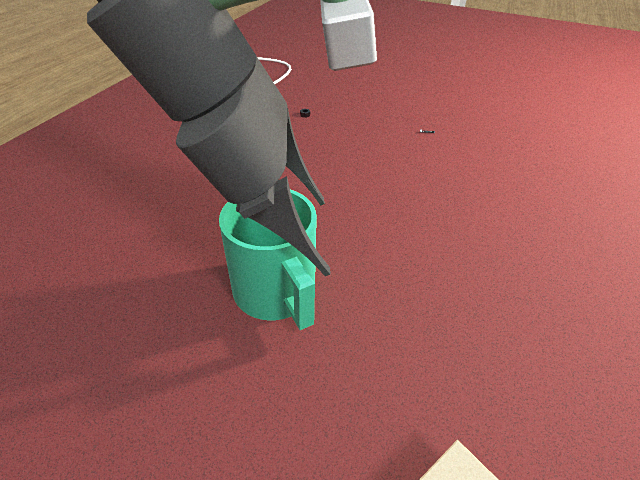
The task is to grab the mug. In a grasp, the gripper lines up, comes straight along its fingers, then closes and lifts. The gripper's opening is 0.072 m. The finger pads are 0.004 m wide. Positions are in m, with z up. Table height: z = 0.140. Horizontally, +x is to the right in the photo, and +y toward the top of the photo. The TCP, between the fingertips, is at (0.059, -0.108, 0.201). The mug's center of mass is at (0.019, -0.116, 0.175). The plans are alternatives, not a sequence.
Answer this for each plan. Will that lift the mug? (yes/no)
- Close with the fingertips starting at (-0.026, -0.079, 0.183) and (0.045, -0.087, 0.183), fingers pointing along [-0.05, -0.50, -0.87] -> no
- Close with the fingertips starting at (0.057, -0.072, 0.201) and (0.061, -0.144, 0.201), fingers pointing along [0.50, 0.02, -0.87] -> no
